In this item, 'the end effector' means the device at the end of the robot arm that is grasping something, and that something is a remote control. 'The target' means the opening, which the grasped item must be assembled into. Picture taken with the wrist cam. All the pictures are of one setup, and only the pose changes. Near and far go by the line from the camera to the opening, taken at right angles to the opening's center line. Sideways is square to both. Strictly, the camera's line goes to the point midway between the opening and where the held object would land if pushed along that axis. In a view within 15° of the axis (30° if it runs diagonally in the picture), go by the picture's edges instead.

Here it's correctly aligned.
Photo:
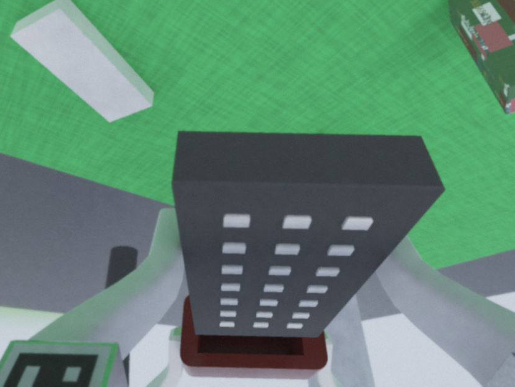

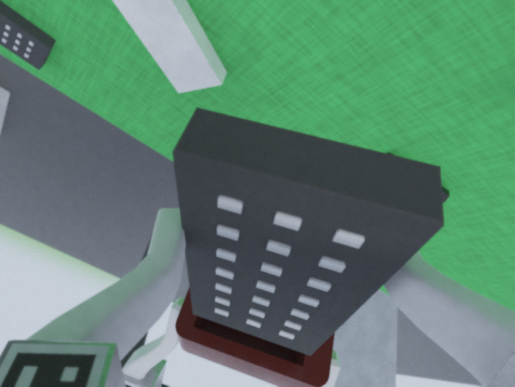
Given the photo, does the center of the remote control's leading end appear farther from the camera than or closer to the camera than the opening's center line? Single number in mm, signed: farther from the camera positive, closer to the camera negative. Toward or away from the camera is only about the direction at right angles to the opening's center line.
0.3

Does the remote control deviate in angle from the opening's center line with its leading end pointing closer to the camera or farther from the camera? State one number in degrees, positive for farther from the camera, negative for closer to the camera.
0

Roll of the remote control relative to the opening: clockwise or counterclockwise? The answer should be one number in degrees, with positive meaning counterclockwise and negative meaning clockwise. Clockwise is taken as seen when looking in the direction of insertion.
0
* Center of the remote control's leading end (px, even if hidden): (254, 318)
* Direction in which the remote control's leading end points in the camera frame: [-0.02, 0.62, 0.78]
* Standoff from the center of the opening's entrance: 15.8 mm

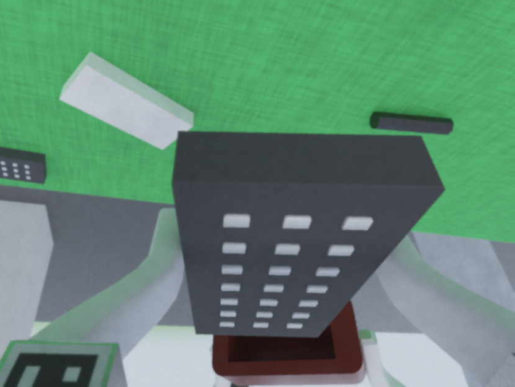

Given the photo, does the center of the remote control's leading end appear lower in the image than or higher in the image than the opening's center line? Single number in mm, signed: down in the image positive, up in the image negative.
-2.7

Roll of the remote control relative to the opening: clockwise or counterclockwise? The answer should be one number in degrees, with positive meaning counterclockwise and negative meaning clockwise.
1
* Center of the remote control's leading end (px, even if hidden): (255, 318)
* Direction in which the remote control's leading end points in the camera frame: [-0.01, 0.63, 0.78]
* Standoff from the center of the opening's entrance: 30.0 mm

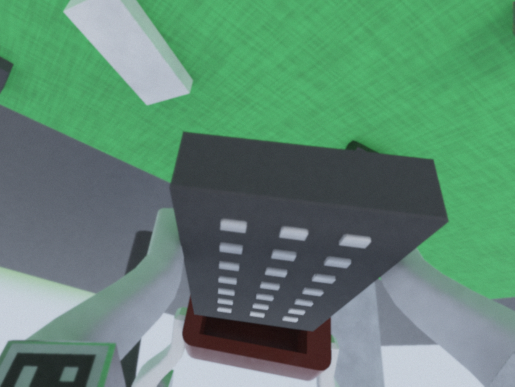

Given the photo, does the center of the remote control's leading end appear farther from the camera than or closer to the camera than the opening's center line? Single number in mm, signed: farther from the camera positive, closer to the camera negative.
1.3

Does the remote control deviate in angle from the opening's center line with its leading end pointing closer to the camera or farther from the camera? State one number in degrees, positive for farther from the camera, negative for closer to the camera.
4

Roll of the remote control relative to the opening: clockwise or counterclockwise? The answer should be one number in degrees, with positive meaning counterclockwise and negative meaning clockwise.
2
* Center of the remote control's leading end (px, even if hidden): (254, 306)
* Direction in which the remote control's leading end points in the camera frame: [-0.01, 0.56, 0.83]
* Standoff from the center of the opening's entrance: 24.3 mm

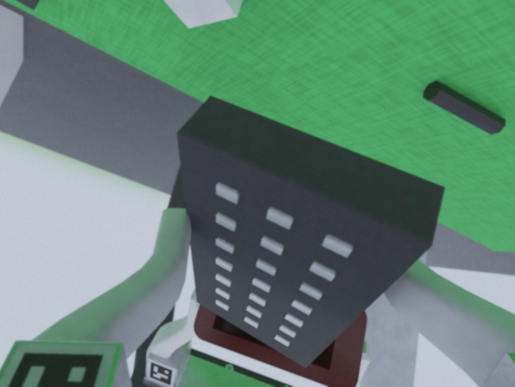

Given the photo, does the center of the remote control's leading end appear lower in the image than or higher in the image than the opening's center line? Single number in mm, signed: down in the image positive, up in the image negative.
-4.3

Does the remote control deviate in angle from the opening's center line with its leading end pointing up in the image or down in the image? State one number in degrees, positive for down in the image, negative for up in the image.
14

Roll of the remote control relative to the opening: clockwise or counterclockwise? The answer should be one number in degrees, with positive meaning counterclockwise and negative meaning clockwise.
-11
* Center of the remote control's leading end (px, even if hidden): (255, 318)
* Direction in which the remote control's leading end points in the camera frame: [-0.01, 0.63, 0.78]

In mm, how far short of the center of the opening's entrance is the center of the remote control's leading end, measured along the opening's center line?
Hard to tell from nearly end-on: roughly 2 to 20 mm. A look from the side would settle it.

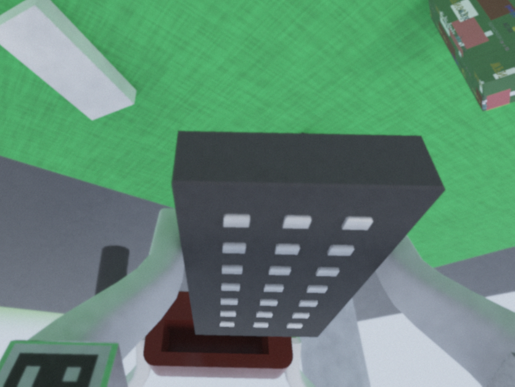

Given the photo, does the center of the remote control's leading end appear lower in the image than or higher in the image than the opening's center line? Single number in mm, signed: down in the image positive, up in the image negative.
-0.1

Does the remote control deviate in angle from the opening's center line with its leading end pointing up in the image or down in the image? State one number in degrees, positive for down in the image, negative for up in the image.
0

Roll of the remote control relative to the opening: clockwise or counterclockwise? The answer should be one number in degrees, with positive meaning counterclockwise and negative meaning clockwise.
0
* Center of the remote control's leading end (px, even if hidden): (255, 318)
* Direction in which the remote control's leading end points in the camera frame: [-0.01, 0.63, 0.78]

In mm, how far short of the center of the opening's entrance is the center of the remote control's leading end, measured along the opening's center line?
Hard to tell from nearly end-on: roughly 24 to 43 mm. A look from the side would settle it.

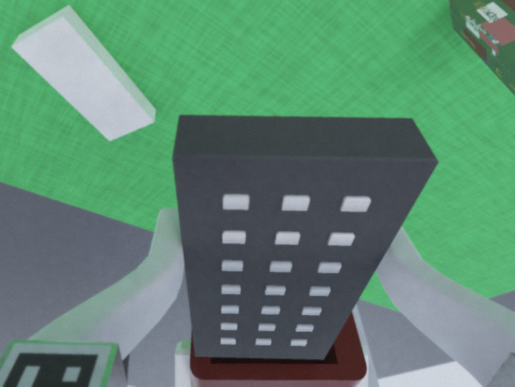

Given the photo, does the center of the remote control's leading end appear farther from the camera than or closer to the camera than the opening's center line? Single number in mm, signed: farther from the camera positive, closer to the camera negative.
-2.1

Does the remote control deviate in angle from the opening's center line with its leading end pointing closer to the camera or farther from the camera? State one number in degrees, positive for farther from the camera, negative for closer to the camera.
0

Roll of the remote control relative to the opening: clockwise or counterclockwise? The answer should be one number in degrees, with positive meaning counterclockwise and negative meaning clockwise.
-1
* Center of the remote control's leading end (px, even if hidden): (258, 340)
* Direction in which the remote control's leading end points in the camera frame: [0.00, 0.72, 0.69]
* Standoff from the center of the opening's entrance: 5.1 mm
